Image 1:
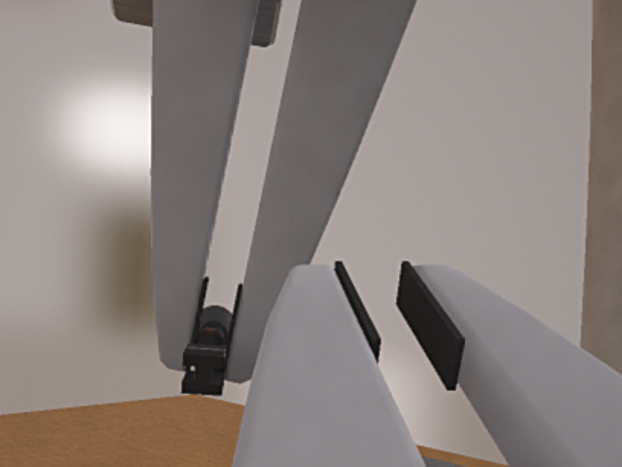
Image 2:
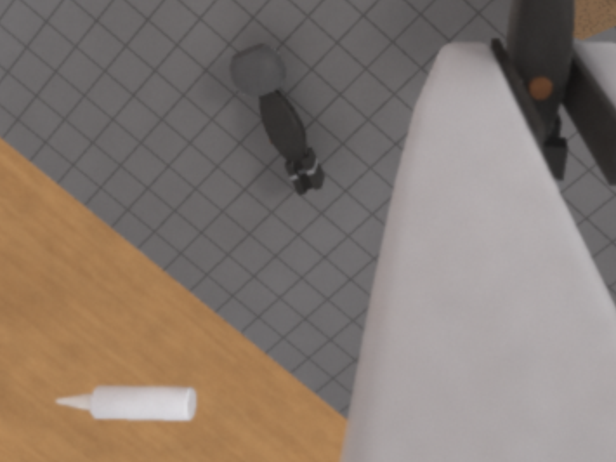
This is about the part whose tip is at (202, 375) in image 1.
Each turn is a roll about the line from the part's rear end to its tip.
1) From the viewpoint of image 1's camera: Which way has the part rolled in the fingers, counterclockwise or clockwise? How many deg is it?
counterclockwise, 8°
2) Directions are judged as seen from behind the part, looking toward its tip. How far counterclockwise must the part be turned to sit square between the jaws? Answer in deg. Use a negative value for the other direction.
8
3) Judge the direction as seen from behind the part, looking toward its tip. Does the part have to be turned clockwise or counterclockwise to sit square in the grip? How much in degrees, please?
counterclockwise, 8°
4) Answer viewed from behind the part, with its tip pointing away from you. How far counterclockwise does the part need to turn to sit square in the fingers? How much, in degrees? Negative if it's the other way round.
8
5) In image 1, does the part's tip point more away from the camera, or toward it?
toward
